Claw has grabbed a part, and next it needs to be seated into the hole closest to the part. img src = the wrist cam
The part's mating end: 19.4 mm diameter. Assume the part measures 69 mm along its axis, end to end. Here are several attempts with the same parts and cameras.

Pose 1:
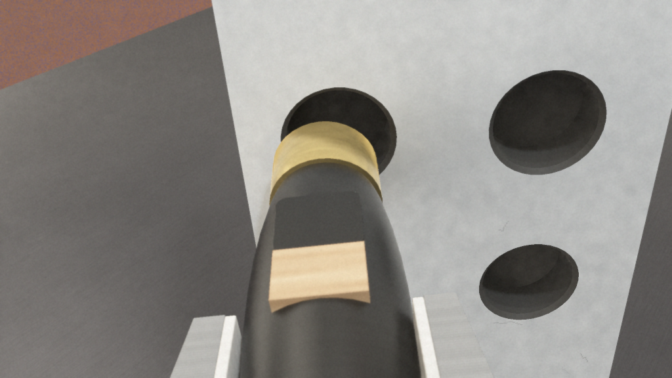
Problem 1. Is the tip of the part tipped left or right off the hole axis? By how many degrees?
0°
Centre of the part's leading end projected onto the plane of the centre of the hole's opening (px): (324, 156)

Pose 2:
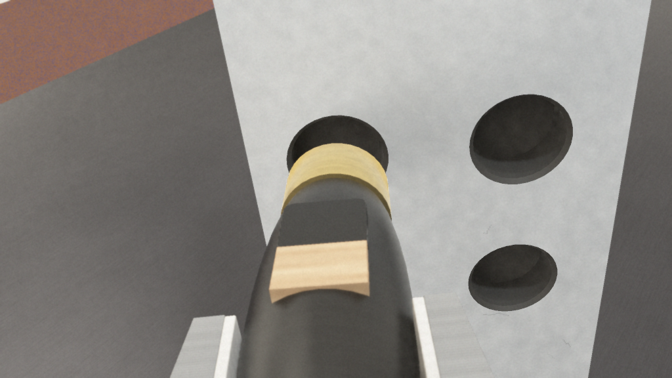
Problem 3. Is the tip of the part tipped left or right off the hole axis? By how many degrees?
Right, 3°
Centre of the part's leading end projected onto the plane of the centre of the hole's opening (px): (335, 146)

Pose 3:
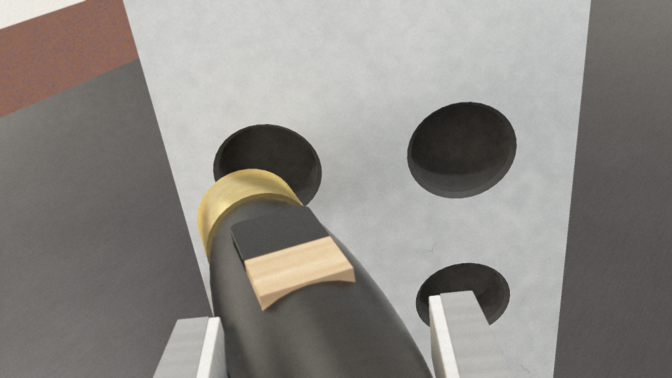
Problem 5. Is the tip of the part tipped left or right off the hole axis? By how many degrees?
Left, 16°
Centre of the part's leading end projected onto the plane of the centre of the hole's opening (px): (252, 186)

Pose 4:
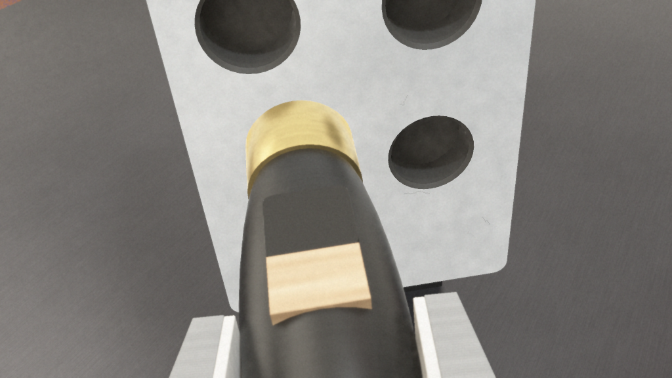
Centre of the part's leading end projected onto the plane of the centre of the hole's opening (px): (286, 68)

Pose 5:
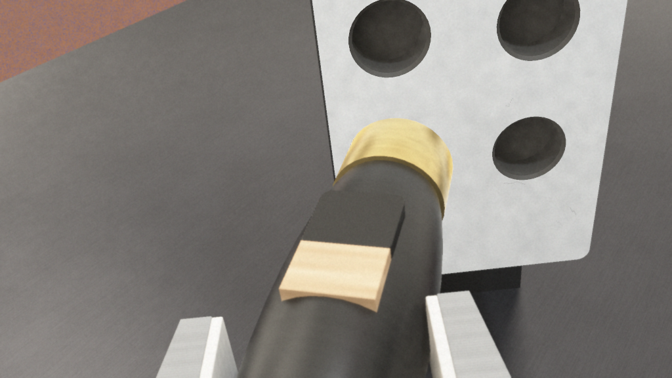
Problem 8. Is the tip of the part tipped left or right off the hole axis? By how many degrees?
Right, 17°
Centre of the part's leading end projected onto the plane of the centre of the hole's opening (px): (371, 38)

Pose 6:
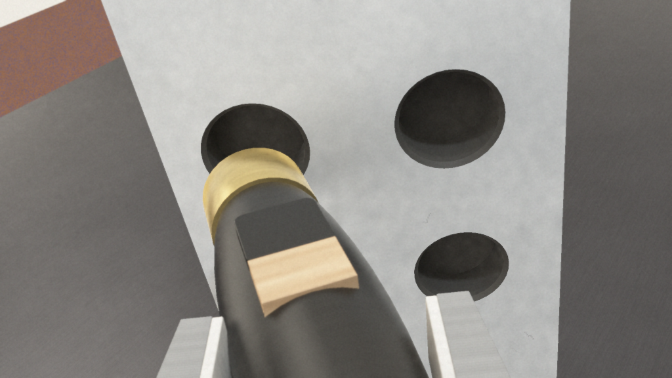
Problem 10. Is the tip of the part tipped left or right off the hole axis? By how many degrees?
Left, 15°
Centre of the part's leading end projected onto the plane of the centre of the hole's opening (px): (258, 161)

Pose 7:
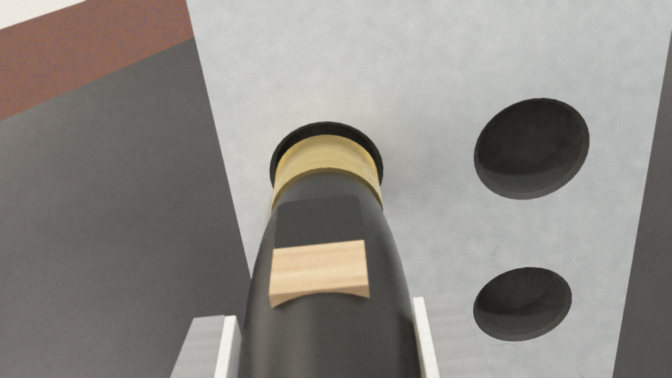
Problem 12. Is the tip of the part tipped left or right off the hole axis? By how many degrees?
0°
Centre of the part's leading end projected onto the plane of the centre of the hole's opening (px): (326, 173)

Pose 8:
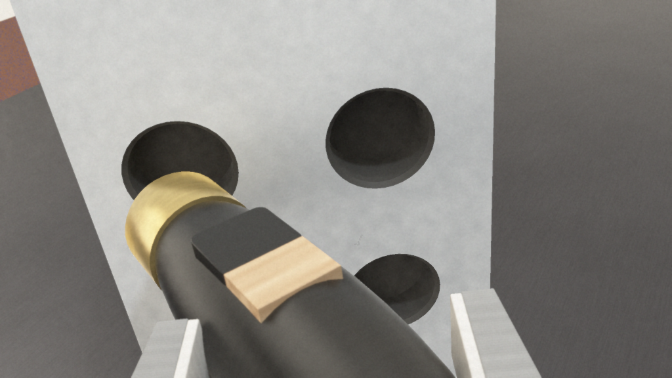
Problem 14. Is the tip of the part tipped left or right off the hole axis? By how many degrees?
Left, 25°
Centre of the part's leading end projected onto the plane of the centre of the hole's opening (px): (180, 192)
